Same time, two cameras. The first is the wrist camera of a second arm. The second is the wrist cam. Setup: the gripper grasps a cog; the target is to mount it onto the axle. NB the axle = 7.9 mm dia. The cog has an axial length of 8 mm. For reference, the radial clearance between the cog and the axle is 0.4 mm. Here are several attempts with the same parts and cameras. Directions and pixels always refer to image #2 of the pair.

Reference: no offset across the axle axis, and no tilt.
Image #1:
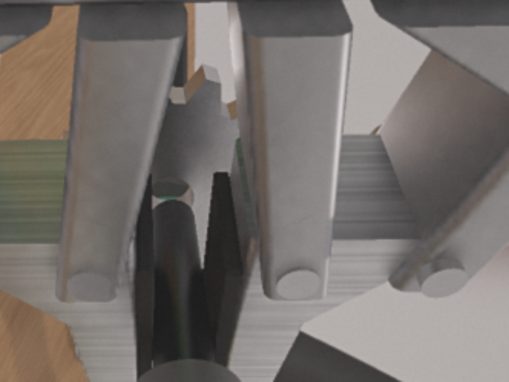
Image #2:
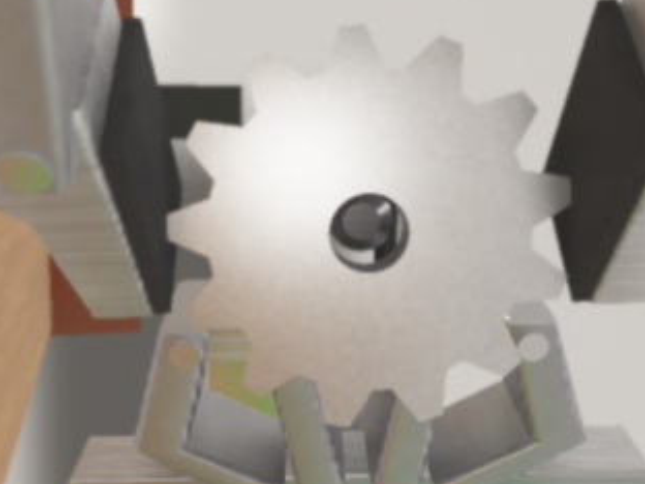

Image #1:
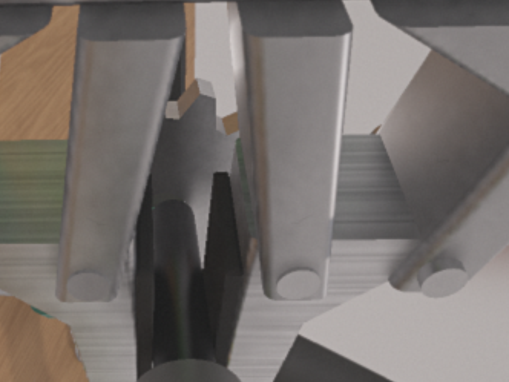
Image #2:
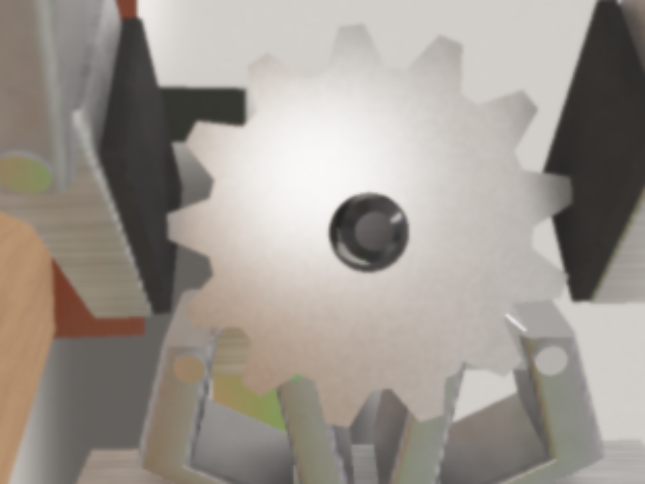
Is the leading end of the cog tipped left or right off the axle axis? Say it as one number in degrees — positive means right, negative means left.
1
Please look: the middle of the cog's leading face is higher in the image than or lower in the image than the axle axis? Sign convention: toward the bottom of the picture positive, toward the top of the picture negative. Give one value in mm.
-0.8
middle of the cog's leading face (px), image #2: [365, 226]

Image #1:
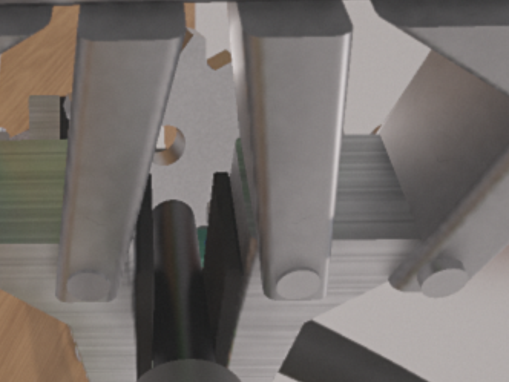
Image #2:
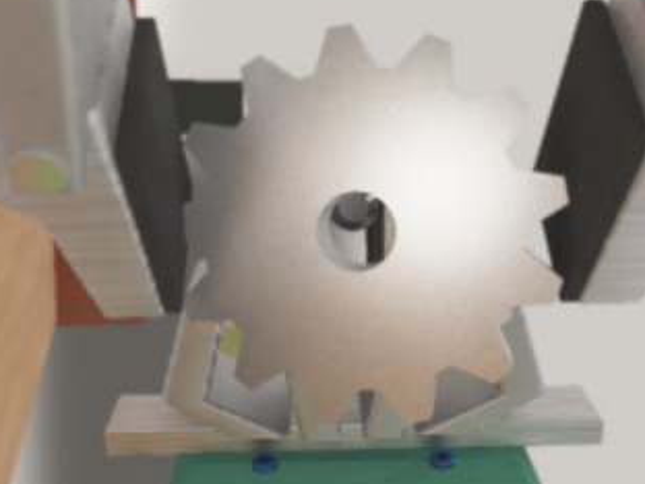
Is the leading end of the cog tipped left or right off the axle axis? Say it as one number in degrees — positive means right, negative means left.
11
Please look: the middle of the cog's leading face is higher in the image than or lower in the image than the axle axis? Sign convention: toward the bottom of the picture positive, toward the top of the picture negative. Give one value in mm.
0.0
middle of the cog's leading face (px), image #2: [365, 226]

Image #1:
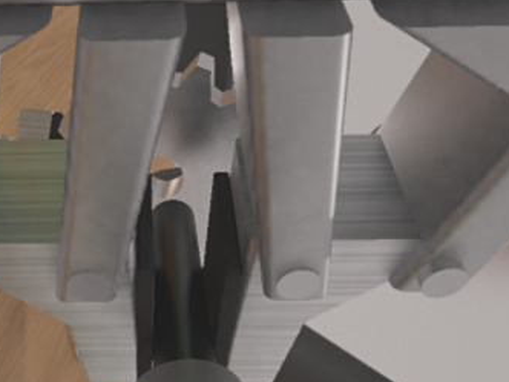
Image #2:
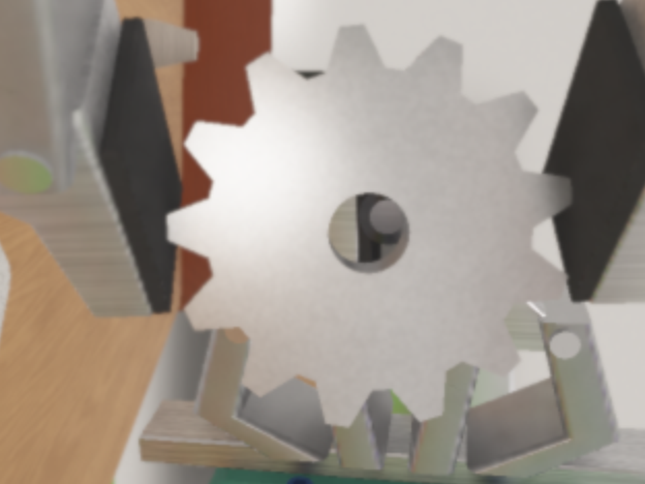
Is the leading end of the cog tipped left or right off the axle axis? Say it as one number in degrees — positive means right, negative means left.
-9
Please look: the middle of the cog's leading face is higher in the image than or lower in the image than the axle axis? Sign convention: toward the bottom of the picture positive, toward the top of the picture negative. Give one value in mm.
-0.4
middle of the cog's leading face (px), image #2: [364, 226]

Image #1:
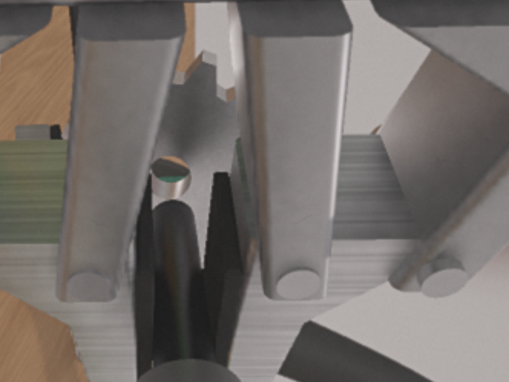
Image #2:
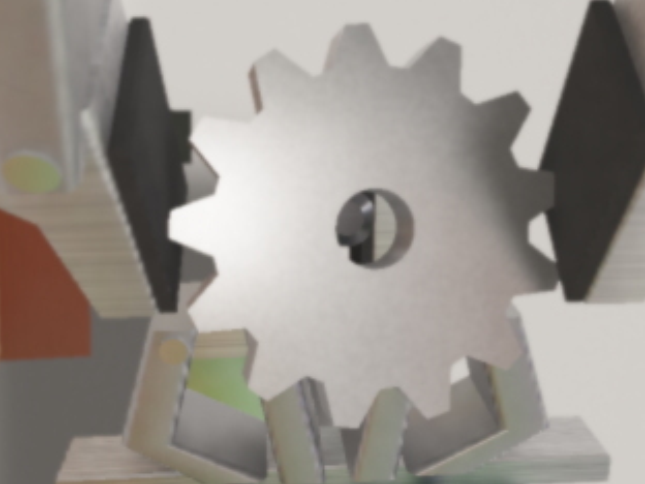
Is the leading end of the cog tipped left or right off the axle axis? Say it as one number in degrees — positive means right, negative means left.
-6
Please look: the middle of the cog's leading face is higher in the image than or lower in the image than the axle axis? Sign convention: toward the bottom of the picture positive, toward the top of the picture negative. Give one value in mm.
0.3
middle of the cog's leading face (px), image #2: [359, 227]
